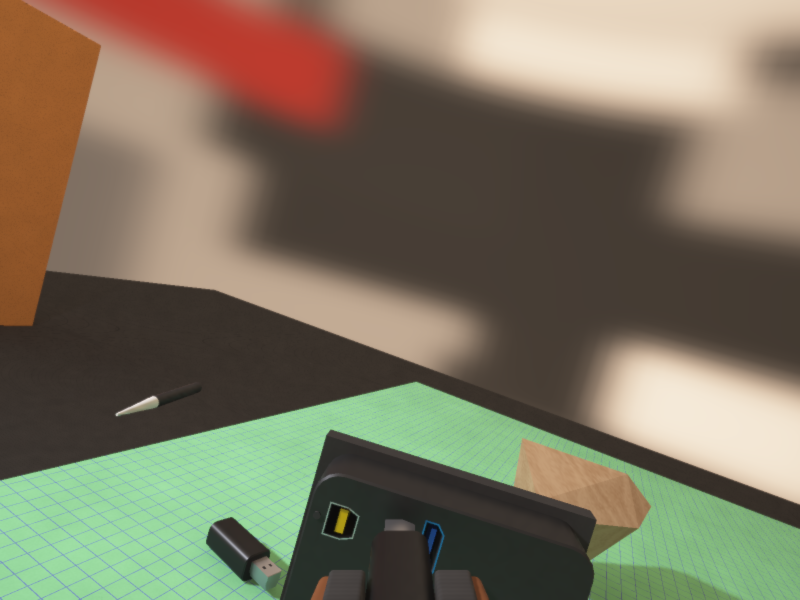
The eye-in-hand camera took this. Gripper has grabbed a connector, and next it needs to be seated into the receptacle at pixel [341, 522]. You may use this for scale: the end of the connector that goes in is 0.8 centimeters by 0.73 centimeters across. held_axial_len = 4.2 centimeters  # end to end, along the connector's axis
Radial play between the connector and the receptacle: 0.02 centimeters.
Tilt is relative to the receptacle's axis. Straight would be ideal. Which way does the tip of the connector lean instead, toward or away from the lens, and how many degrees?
Away from the lens, 3°

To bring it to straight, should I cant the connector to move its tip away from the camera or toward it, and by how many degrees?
Tip toward the camera, 3°

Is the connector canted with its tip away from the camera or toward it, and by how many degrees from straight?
Tip away from the camera, 3°

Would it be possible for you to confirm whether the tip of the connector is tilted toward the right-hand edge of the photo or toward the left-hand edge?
It is tilted toward the left-hand edge.

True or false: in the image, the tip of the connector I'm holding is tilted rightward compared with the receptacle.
False

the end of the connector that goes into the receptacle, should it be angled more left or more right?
right

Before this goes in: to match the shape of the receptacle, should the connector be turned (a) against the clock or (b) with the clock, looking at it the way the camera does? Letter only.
b

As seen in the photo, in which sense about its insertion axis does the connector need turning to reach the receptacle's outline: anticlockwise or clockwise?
clockwise

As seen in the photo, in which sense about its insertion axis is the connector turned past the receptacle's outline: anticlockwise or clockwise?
anticlockwise

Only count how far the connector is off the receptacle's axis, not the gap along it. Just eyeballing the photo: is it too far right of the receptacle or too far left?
It's too far right.
